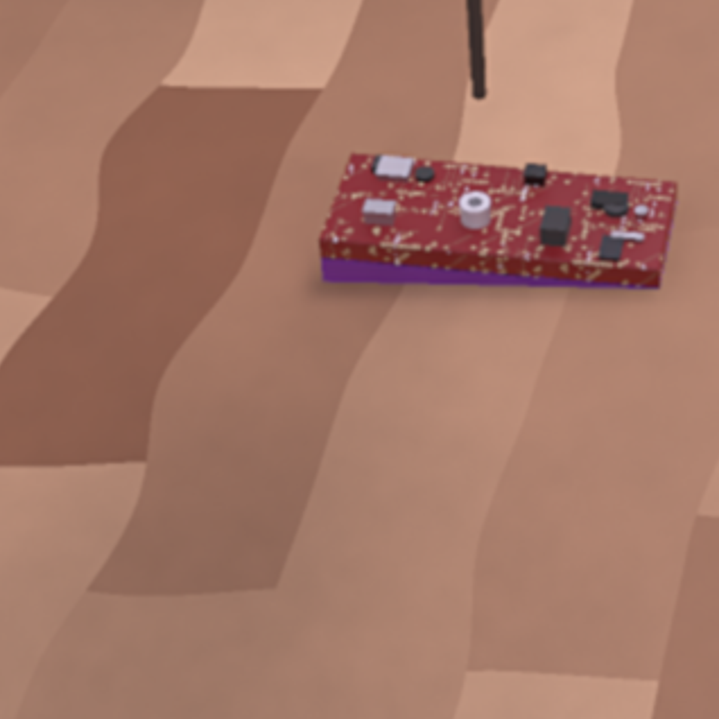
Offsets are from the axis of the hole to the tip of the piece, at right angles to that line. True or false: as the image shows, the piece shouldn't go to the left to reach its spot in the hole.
False
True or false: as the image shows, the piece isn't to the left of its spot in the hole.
True
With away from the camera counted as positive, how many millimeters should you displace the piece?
1.7 mm
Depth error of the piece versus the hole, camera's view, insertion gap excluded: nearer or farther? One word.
nearer
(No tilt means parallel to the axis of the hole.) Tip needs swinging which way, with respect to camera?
Toward the camera.
